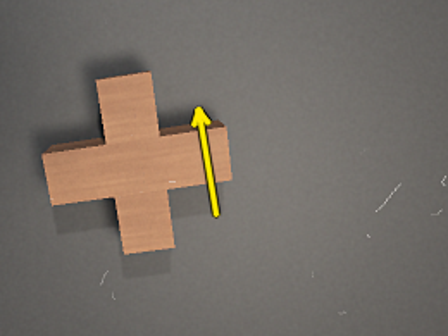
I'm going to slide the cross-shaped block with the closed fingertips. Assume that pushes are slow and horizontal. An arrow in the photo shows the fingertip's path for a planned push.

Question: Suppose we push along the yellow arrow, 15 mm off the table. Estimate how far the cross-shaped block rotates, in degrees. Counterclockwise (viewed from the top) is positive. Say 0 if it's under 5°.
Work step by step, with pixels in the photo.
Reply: The push goes from (216, 214) to (198, 110).
In the photo, it goes mostly up.
The center of mass is at (137, 161).
The push's line passes right of the center of mass.
Pushing up, right of the center of mass, turns it counterclockwise.
Answer: 41
